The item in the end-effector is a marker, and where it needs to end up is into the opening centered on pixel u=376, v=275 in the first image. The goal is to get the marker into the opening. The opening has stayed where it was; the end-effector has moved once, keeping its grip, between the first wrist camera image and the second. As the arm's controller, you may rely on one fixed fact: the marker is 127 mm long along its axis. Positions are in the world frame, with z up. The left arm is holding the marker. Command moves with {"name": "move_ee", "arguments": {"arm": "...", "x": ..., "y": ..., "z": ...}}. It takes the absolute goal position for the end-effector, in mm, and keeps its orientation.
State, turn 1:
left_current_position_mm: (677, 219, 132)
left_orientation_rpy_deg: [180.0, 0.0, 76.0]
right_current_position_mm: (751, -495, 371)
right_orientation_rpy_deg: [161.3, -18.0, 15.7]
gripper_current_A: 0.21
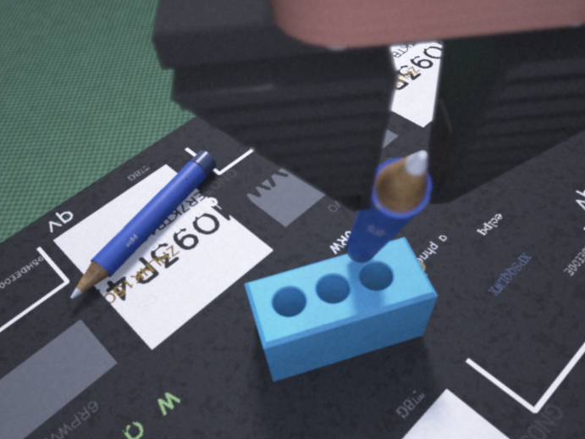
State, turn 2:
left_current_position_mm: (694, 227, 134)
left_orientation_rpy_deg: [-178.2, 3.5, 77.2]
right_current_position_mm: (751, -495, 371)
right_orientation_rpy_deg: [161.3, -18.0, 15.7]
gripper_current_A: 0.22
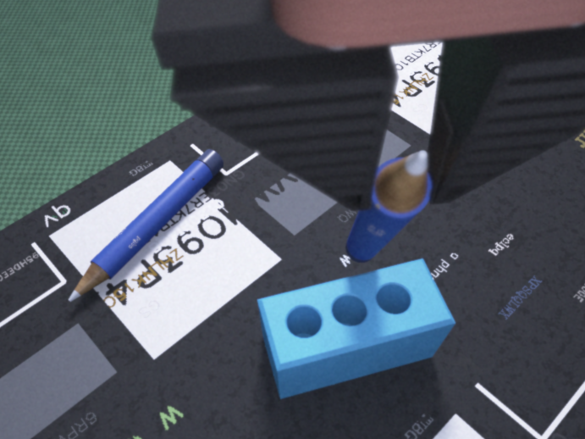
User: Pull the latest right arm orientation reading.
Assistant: [161.3, -18.0, 15.7]
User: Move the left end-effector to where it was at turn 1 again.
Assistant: {"name": "move_ee", "arguments": {"arm": "left", "x": 677, "y": 219, "z": 132}}
